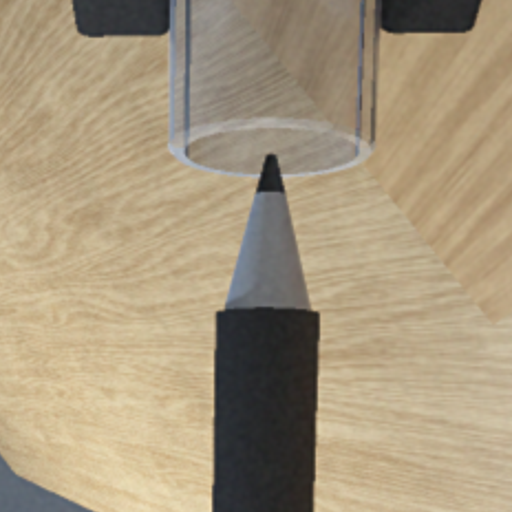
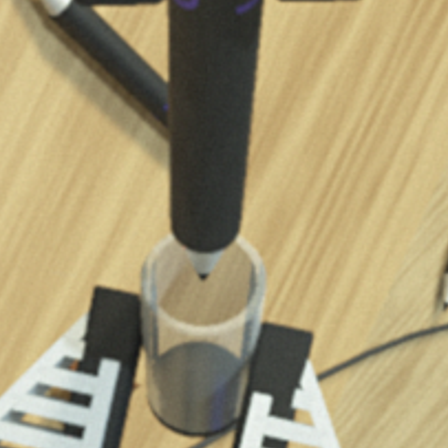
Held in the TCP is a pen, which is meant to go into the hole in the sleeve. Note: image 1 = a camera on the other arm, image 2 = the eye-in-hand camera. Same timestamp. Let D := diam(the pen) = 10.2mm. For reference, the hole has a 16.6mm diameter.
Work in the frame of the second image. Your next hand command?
It's lined up and straight, so guide it straight in.
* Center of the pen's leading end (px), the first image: (271, 155)
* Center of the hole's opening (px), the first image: (271, 153)
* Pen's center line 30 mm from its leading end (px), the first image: (263, 472)
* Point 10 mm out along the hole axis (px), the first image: (268, 262)
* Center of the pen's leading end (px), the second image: (203, 278)
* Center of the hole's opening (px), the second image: (203, 278)
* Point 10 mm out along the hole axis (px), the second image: (204, 242)
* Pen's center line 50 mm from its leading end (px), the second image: (214, 32)
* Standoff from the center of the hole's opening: 0.1 mm
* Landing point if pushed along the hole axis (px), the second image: (203, 278)
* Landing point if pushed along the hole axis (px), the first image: (271, 153)
